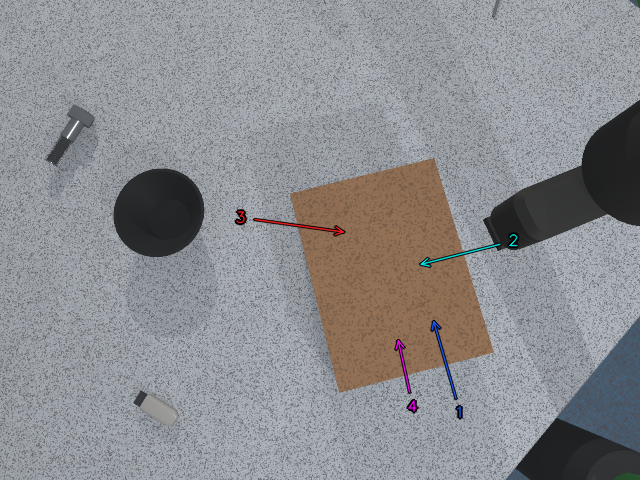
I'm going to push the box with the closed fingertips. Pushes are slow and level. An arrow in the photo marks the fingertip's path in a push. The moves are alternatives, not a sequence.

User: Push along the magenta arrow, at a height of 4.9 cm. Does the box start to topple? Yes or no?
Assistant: No

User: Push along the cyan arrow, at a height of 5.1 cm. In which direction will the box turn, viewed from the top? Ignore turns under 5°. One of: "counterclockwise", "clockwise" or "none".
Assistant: none
